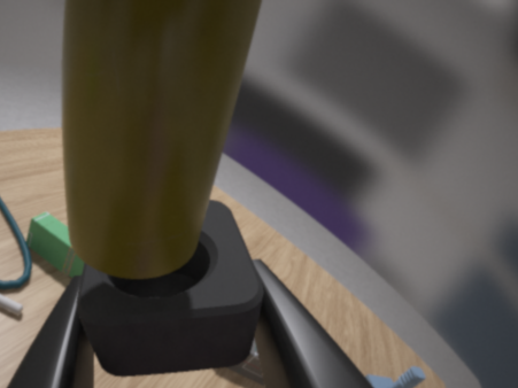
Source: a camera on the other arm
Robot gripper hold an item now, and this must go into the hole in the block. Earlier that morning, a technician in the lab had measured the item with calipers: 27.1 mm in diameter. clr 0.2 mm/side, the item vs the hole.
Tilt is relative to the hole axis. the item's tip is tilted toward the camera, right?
no
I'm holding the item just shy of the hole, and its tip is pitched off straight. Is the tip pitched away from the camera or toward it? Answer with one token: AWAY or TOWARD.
AWAY
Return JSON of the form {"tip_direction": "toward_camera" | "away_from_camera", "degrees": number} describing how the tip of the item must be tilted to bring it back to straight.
{"tip_direction": "toward_camera", "degrees": 8}
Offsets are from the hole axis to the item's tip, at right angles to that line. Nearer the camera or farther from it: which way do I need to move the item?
Farther from it.
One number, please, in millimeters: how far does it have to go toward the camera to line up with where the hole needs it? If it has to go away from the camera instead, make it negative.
-8.7 mm
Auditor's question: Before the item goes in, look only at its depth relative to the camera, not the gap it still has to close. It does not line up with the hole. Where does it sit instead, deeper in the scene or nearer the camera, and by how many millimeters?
Nearer the camera, 8.7 mm
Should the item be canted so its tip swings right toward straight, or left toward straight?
Right
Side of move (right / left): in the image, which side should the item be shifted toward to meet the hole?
Right
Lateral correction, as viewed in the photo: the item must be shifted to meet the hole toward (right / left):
Right
